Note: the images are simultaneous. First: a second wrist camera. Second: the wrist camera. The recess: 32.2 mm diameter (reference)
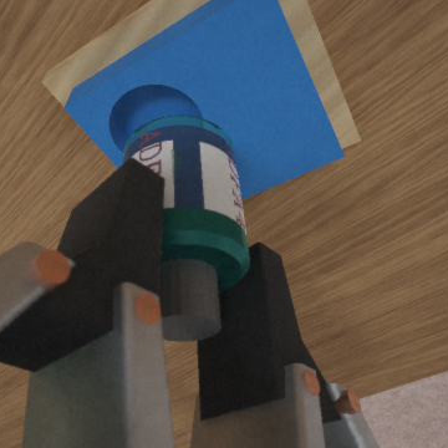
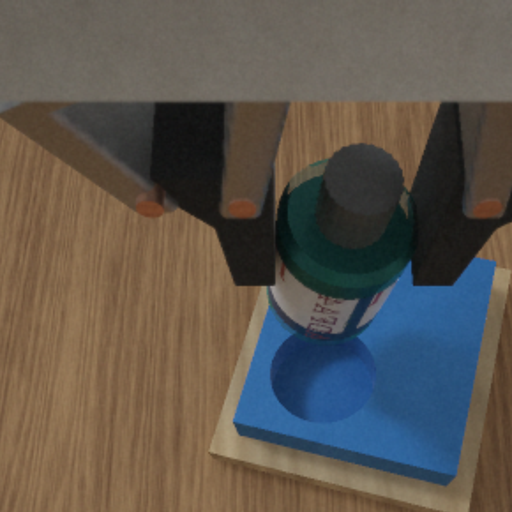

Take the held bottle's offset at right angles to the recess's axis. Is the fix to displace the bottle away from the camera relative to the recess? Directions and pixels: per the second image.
No

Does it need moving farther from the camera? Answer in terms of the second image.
No.

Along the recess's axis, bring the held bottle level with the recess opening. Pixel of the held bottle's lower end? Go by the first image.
(180, 106)

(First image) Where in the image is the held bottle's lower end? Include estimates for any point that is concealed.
(178, 152)

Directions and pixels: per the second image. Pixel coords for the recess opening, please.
(322, 373)

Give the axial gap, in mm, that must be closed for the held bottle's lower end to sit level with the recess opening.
25.8 mm

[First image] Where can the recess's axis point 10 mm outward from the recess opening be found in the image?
(154, 145)

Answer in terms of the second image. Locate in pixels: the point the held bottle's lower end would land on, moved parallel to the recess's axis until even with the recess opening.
(322, 338)

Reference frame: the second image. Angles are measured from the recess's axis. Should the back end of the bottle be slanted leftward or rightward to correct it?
It should be slanted leftward.

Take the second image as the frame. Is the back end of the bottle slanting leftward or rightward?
It slants rightward.

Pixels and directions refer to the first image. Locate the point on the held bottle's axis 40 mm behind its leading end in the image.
(182, 285)

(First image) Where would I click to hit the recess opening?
(156, 128)

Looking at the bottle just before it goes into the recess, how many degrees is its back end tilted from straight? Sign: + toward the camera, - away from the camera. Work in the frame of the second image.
+6°

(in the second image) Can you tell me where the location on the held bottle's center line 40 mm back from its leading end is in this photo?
(353, 208)

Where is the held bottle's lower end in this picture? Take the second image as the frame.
(322, 294)

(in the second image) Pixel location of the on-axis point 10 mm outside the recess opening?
(323, 359)

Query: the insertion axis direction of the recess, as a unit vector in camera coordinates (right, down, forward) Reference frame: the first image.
[0.03, -0.67, 0.74]

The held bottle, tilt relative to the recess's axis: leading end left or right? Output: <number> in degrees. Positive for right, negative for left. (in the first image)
-3
